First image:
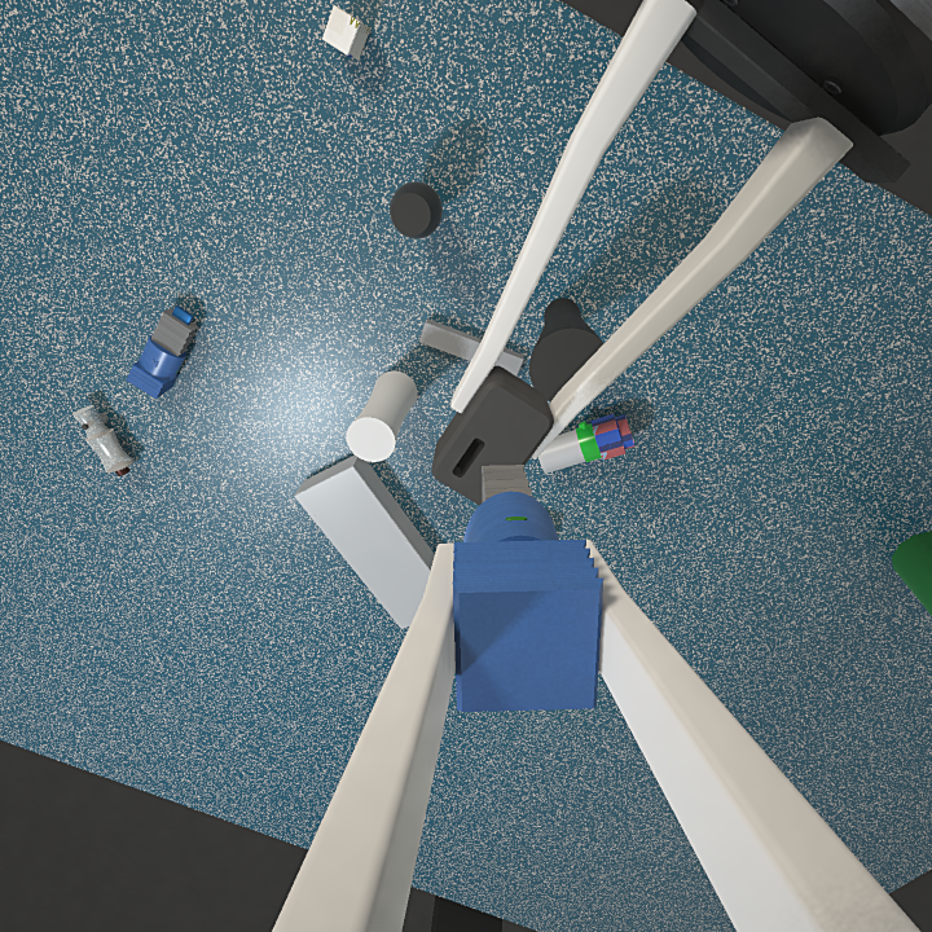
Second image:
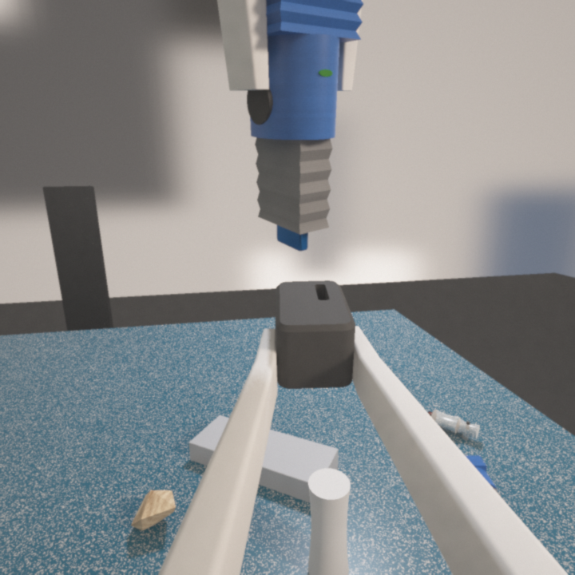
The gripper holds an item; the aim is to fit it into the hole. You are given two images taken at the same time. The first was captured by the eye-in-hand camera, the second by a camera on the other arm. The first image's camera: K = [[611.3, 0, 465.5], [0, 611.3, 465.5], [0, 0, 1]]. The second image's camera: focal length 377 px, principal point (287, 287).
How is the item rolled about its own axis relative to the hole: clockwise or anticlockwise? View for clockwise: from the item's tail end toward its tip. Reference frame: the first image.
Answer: Anticlockwise
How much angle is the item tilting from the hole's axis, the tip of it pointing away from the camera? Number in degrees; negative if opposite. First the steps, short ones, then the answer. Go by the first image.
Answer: Tip at (501, 495)
50 mm back along its center line: (516, 580)
If it were straight, that would be at (509, 592)
The difference has a component of 11.2 px nearer to the camera
At about 3.94 px/mm, that's 11.2 / 3.94 = 2.8 mm
Its tail end leans asin(2.8 / 50) = 3° that way, so its tip points further from the camera
Answer: 3
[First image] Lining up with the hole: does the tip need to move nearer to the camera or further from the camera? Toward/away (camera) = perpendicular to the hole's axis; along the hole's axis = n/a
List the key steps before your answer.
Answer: The first image: tip at (501, 495), hole at (468, 458)
The second image: tip at (291, 244), hole at (321, 291)
Let g be the gap along the axis, d the offset away from the first image's camera, and s the offset to the right in the first image
s ≈ 9.7 mm
In the first image it looks 10.5 mm out along the axis: 0.36 g + 0.93 d - 0.06 s = 10.5
In the second image it looks 15.7 mm out along the axis: 0.92 g + 0.3 d - 0.26 s = 15.7
Solving: g = 18.2 mm, d = 4.9 mm
Answer: Nearer
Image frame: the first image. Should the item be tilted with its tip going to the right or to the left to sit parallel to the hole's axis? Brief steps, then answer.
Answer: Tip at (501, 495)
50 mm back along its center line: (516, 580)
If it were straight, that would be at (509, 592)
The difference has a component of 6.7 px to the right
At about 4.64 px/mm, that's 6.7 / 4.64 = 1.4 mm
Its tail end leans asin(1.4 / 50) = 2° that way, so its tip points to the left
Answer: Right
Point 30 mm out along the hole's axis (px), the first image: (466, 498)
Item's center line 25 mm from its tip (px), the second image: (291, 168)
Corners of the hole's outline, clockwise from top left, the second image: (314, 284), (325, 284), (329, 300), (318, 300)
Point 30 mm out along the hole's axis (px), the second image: (323, 208)
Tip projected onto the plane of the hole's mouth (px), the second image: (292, 294)
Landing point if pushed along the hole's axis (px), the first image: (499, 471)
